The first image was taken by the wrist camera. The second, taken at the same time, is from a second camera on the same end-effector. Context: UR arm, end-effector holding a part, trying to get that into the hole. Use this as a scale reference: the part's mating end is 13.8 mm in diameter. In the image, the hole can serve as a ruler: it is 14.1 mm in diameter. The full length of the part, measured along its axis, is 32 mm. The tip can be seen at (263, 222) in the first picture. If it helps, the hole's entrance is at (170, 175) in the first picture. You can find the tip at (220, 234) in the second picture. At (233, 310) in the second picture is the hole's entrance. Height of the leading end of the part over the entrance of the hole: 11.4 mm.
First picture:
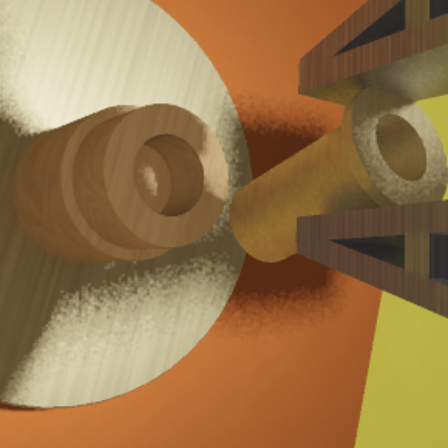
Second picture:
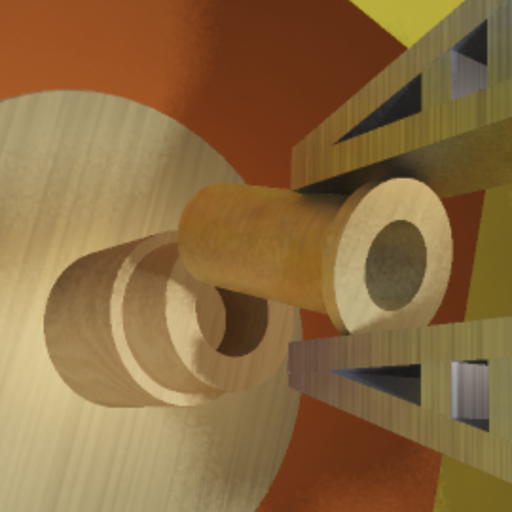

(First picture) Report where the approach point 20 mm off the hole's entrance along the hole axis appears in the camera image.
(241, 159)
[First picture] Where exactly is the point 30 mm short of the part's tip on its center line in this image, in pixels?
(393, 152)
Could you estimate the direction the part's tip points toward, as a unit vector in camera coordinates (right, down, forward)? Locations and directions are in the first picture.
[-0.60, 0.32, 0.73]
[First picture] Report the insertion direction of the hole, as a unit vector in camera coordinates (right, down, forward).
[-0.64, 0.06, 0.77]
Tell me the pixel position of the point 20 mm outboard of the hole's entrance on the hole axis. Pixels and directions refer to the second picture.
(325, 296)
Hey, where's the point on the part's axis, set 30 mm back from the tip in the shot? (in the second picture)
(385, 264)
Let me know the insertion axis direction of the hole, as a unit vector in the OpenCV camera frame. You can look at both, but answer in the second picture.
[-0.64, 0.06, 0.77]
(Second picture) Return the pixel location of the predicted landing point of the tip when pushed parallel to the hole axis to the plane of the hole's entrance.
(172, 247)
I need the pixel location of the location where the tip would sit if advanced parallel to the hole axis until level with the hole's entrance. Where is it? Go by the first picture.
(223, 226)
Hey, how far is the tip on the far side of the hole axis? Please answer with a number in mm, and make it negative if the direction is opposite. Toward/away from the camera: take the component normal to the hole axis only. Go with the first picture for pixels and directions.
+9.4
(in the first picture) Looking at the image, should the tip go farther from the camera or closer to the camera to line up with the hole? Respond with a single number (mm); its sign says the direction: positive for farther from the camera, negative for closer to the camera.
-9.4
